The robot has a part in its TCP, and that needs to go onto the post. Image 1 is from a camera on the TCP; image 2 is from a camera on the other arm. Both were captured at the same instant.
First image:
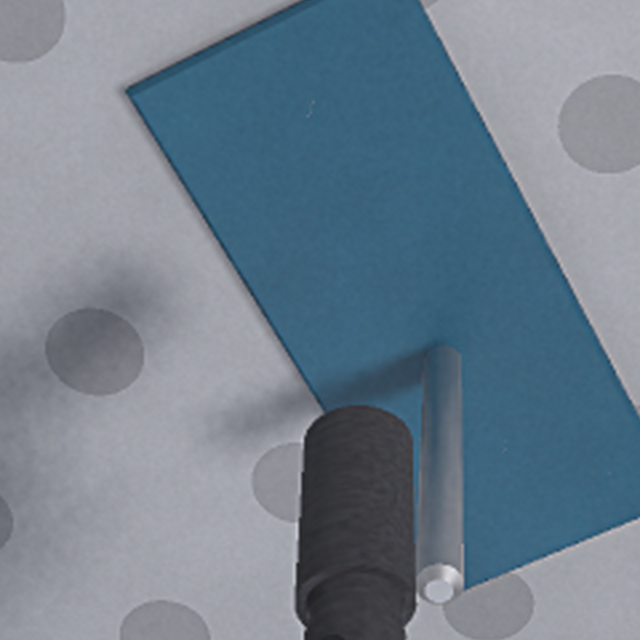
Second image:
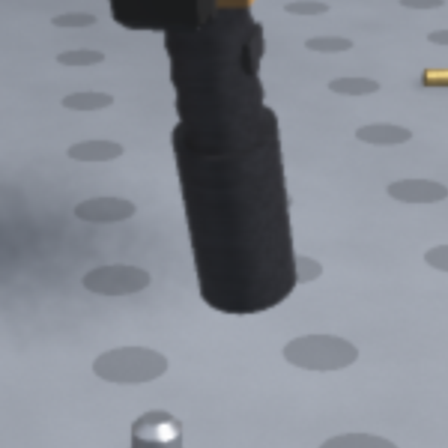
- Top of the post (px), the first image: (439, 591)
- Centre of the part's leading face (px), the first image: (358, 442)
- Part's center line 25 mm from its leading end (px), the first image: (355, 636)
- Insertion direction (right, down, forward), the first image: [0.00, -0.38, 0.93]
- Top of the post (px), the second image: (156, 417)
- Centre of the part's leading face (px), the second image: (248, 284)
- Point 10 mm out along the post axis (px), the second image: (154, 337)
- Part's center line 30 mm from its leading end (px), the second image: (213, 58)
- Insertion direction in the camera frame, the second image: [0.03, 0.79, 0.61]
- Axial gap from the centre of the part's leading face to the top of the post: 5.0 mm
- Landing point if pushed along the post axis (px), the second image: (247, 321)
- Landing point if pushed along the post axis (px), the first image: (361, 418)
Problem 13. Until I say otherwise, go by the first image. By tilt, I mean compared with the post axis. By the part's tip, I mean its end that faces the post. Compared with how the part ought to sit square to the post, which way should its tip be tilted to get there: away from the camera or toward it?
Away from the camera
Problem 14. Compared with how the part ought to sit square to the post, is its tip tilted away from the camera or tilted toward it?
Toward it
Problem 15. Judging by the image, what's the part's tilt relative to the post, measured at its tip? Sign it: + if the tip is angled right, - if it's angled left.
-3°
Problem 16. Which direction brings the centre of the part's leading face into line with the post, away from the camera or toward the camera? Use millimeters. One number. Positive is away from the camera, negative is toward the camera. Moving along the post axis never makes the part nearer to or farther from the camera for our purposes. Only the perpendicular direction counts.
22.9
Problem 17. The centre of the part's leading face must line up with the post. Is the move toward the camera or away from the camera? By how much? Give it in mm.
Away, 22.9 mm
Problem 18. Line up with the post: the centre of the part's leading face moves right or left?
Right
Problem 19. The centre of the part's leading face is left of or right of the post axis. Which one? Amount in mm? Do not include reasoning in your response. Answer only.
Left, 10.1 mm
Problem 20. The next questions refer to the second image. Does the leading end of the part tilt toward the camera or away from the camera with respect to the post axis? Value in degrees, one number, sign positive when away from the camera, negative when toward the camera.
12
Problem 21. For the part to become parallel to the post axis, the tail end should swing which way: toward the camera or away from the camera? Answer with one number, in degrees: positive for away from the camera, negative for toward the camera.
12
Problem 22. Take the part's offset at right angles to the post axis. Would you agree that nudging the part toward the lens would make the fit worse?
No
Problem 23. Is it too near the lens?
No
